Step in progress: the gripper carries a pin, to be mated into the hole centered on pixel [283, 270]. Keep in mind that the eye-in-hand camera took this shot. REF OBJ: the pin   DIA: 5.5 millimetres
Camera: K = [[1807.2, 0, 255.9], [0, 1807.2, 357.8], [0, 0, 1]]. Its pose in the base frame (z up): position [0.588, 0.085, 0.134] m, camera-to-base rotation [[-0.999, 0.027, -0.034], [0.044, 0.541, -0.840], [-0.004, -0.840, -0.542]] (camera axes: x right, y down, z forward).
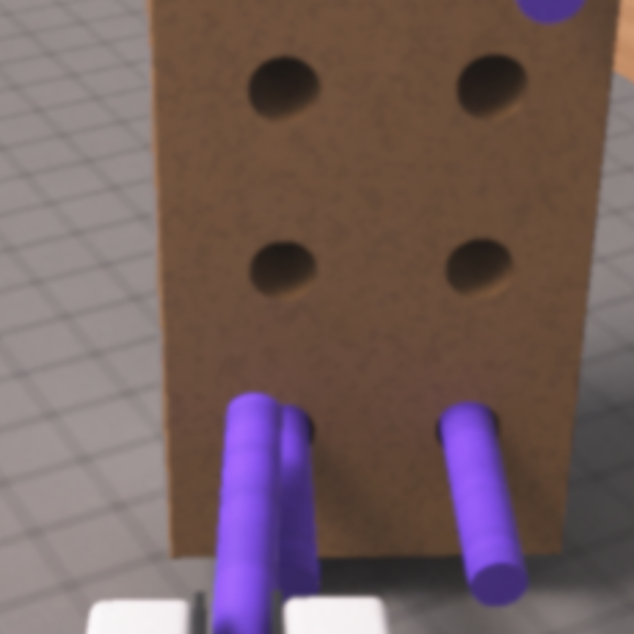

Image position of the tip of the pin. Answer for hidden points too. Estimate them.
[255, 413]
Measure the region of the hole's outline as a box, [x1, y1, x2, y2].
[249, 240, 317, 300]
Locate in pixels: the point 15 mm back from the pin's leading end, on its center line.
[249, 530]
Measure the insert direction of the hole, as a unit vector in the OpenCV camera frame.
[-0.02, -0.54, 0.84]
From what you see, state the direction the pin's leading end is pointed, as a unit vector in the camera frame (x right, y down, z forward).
[0.04, -0.69, 0.72]
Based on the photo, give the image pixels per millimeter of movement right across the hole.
10.0
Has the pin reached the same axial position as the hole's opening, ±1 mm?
no
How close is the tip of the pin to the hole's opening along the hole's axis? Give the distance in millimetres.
10.9 mm
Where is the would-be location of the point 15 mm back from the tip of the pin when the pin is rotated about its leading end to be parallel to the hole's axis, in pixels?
[258, 507]
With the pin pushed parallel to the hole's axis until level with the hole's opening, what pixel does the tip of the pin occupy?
[254, 353]
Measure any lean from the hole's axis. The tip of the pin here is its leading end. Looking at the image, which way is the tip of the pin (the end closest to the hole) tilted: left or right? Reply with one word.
right
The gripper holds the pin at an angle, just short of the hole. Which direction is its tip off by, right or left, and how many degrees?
Right, 4 degrees
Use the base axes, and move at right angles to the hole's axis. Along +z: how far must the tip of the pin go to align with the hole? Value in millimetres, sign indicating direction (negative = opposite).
+9.8
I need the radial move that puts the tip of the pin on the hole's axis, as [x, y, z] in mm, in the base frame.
[-3.0, 0.1, 9.8]
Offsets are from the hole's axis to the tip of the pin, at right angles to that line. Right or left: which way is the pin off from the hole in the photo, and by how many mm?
Left, 3.3 mm
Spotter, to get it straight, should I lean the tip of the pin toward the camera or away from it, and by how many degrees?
Away from the camera, 11°
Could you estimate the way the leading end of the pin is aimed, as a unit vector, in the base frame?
[-0.08, -0.98, 0.19]
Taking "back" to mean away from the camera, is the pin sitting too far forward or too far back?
too far back
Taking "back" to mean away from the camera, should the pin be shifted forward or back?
forward
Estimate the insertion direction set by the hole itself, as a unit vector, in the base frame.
[-0.03, -1.00, 0.00]
